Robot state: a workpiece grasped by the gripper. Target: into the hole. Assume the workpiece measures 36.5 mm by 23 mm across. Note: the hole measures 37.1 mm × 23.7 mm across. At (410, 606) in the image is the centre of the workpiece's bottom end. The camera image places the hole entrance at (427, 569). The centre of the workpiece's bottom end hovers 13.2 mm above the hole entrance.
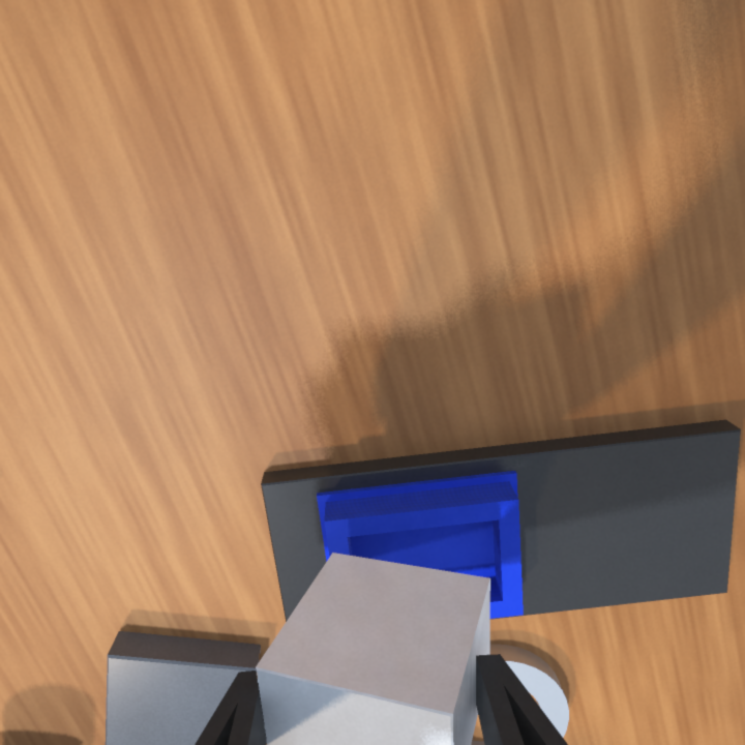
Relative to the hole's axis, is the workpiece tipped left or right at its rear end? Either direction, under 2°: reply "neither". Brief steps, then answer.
Leading end at (410, 606)
30 mm back along its center line: (366, 708)
If it were straight, that would be at (425, 712)
The difference has a component of 58.4 px left
At about 5.35 px/mm, that's 58.4 / 5.35 = 10.9 mm
Its rear end leans asin(10.9 / 30) = 21° that way, so its leading end points right
=> left
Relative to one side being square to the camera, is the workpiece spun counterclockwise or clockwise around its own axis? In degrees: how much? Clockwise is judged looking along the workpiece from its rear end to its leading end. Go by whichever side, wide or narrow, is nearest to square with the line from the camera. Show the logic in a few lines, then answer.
Across its leading end, its midline runs from (336, 592) to (490, 621)
Square to the camera, that would run from (339, 571) to (484, 643)
So it's rolled about 21° counterclockwise
=> 21° counterclockwise
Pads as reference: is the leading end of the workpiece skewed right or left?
right
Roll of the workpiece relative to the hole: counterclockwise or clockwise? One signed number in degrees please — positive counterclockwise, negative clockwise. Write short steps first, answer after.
Across its leading end, its midline runs from (336, 592) to (490, 621)
Matched to the hole, that would run from (337, 596) to (490, 617)
So it's rolled about 3° clockwise
=> -3
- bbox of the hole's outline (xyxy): [347, 519, 503, 617]
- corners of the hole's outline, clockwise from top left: (347, 537), (499, 519), (503, 600), (358, 617)
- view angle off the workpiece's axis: 42°
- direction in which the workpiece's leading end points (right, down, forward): [0.33, -0.33, 0.88]
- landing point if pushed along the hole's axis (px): (405, 572)
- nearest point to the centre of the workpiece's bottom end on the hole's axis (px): (433, 604)
